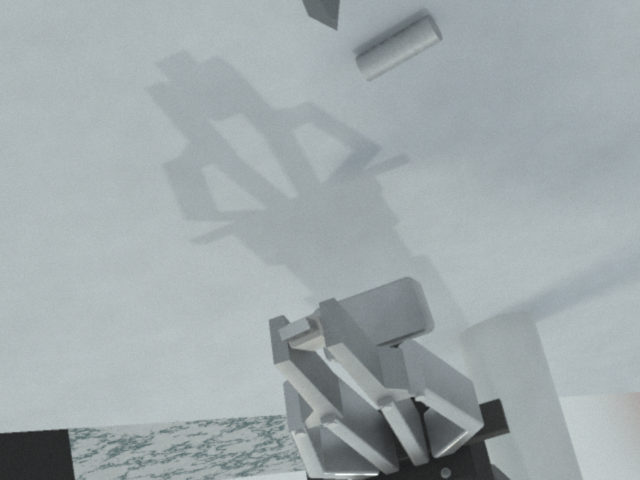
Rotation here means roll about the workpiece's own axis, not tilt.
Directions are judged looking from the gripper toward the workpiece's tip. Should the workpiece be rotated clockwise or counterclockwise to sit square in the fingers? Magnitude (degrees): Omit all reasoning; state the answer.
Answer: Counterclockwise, 6°
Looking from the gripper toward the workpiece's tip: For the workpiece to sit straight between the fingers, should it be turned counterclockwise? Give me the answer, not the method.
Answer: Yes
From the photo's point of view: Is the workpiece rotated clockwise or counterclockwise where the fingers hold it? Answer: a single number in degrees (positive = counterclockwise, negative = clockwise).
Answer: 6
